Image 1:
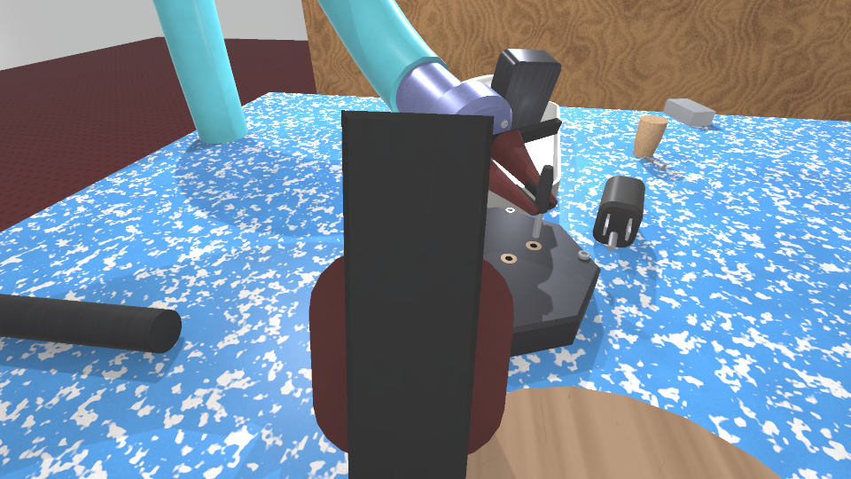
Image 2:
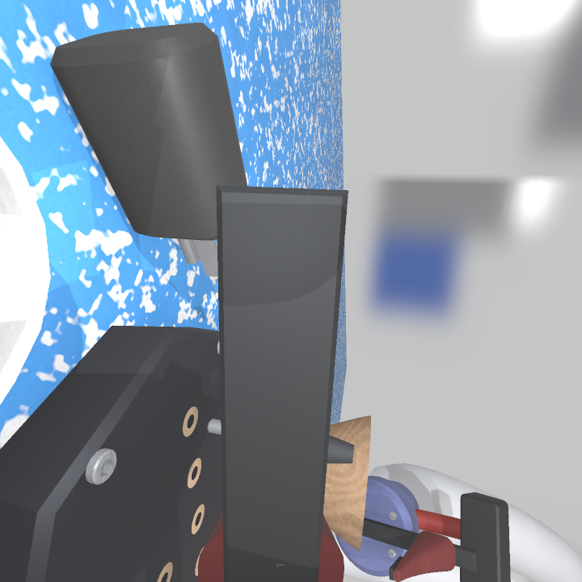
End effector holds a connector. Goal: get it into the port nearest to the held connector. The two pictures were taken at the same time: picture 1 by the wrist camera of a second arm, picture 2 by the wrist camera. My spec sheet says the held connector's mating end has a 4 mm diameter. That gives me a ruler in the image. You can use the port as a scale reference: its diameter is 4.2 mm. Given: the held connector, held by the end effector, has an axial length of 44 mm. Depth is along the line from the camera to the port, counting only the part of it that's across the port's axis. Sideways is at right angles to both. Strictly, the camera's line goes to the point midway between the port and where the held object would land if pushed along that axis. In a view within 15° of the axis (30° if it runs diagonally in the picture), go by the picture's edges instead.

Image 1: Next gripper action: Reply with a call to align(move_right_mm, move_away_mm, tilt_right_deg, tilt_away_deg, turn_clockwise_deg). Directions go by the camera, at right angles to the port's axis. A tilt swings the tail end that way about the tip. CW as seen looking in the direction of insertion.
align(0.0, 0.0, 0, 0, 0)
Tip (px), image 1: (535, 236)
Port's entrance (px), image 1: (533, 245)
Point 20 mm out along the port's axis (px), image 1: (539, 216)
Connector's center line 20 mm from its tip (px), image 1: (541, 207)
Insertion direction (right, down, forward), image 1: [0.01, 0.81, 0.58]
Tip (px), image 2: (209, 425)
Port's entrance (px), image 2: (190, 421)
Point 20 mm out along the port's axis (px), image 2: (250, 433)
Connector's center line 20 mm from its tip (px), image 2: (271, 437)
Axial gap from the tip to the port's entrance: 6.4 mm
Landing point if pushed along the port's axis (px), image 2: (190, 421)
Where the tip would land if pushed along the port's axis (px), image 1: (533, 245)
